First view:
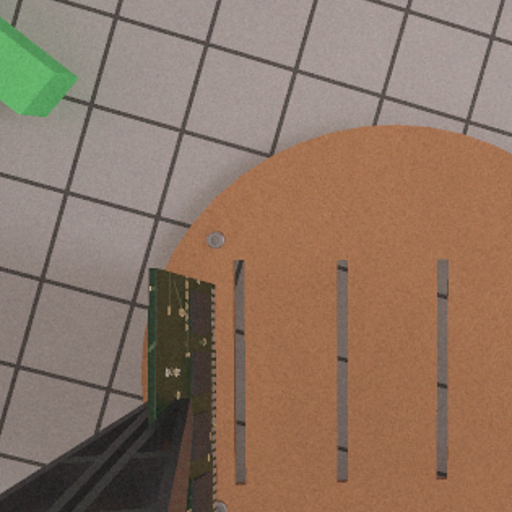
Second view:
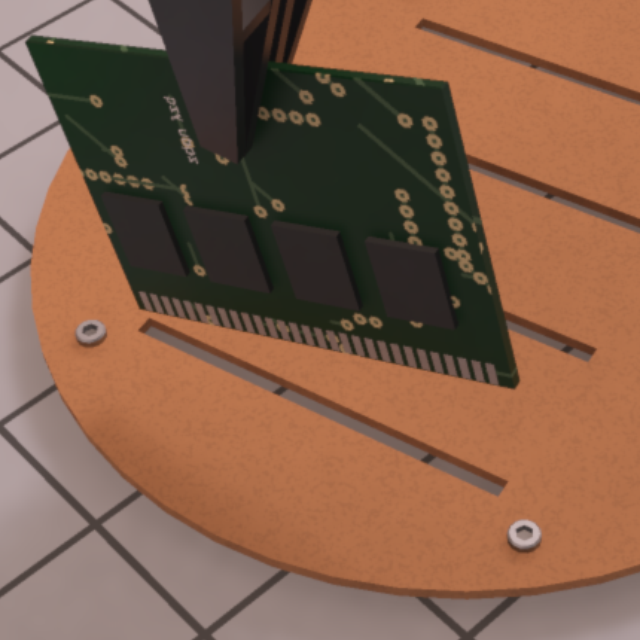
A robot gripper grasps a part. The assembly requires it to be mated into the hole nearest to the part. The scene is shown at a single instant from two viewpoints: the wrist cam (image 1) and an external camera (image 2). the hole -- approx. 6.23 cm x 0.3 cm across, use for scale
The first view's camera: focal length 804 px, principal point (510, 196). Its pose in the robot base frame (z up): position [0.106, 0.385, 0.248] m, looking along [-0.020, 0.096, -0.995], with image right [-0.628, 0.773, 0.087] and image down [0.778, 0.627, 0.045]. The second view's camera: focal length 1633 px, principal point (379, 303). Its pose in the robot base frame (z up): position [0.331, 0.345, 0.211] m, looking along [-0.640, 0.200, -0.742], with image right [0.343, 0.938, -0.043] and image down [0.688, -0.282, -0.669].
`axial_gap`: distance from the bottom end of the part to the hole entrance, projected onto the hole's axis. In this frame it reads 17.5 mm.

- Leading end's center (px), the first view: (213, 405)
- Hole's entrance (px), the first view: (239, 373)
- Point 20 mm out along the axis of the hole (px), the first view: (219, 394)
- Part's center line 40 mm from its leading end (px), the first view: (161, 420)
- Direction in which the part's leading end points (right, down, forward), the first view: [-0.10, 0.18, 0.98]
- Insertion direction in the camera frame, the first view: [-0.09, -0.05, 1.00]
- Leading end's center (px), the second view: (317, 343)
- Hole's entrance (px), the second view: (314, 402)
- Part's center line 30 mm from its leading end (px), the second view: (257, 168)
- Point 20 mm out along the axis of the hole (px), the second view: (303, 311)
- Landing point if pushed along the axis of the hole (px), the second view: (326, 423)
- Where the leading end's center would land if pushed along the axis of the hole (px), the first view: (230, 386)
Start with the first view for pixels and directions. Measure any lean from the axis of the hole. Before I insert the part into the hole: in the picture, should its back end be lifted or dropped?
Dropped
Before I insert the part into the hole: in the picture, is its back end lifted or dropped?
Lifted
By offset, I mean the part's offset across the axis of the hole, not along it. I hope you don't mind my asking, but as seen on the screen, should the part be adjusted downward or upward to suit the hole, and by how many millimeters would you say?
Upward, 3.5 mm
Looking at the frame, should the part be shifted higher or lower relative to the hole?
Higher
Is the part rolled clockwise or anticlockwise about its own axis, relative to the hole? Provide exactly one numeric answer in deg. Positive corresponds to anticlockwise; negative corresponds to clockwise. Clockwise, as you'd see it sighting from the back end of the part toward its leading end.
+3
